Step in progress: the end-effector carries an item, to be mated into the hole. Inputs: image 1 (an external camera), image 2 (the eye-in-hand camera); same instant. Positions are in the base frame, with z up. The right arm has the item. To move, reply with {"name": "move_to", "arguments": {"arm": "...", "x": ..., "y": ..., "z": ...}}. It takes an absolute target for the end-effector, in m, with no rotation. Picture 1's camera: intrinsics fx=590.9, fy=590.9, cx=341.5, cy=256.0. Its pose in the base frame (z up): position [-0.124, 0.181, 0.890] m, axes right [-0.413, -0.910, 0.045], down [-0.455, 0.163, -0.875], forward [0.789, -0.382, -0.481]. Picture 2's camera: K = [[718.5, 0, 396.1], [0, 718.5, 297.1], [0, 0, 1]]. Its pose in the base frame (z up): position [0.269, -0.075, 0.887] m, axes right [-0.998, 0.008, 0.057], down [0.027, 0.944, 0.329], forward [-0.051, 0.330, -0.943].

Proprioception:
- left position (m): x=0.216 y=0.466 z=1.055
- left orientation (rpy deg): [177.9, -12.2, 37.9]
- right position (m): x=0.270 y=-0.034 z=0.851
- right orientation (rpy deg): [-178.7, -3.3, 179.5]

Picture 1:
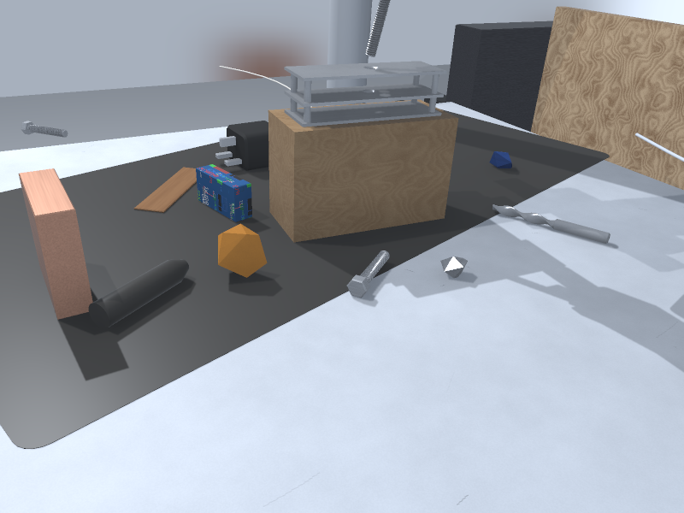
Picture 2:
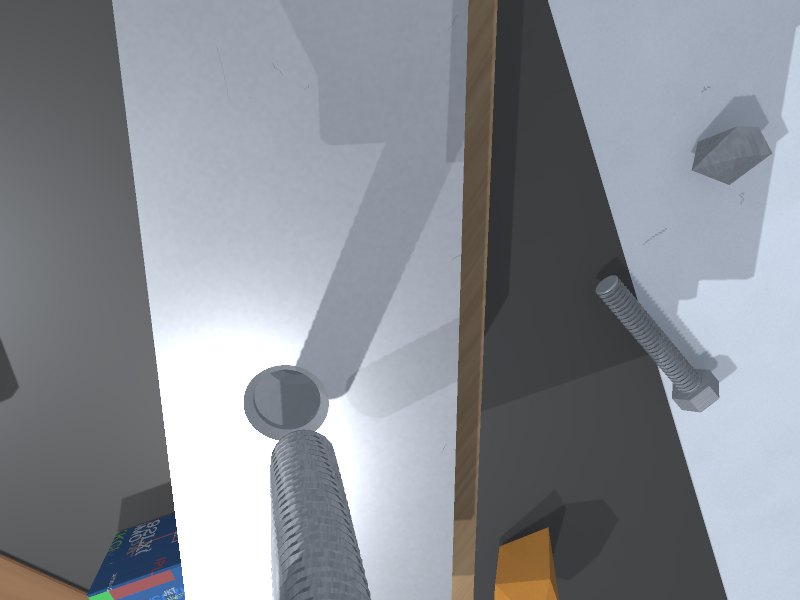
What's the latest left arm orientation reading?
[177.9, -12.2, 37.9]
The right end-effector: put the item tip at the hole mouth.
{"name": "move_to", "arguments": {"arm": "right", "x": 0.273, "y": -0.037, "z": 0.842}}
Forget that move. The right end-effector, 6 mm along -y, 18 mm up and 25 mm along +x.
{"name": "move_to", "arguments": {"arm": "right", "x": 0.295, "y": -0.040, "z": 0.869}}
